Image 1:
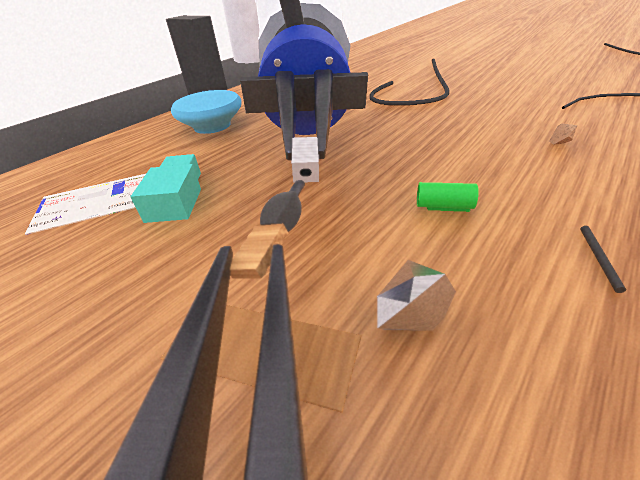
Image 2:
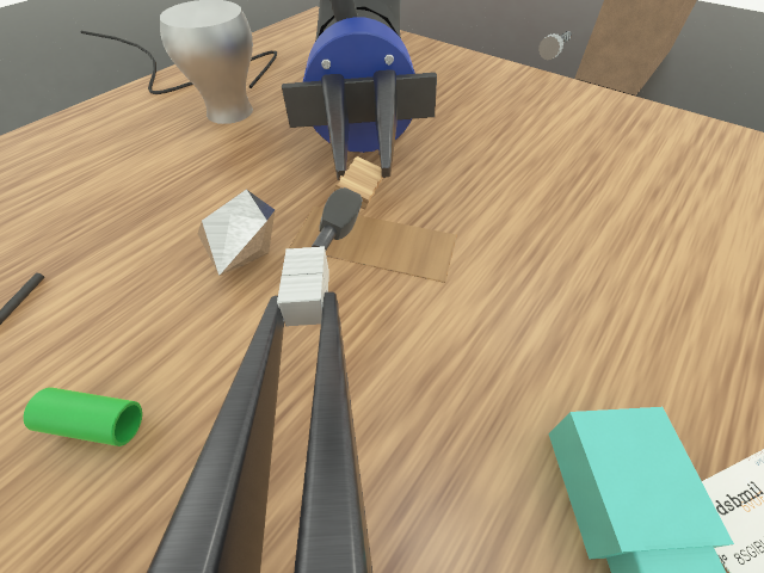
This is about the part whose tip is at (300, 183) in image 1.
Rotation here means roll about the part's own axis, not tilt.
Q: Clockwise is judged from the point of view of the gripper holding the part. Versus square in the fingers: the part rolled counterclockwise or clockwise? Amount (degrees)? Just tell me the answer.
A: 21° counterclockwise

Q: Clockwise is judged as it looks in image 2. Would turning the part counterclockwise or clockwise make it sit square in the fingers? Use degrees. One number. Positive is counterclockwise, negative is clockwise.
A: 21

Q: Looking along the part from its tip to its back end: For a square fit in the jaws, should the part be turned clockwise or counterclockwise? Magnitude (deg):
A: 21° counterclockwise

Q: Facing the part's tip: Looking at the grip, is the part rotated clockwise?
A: yes
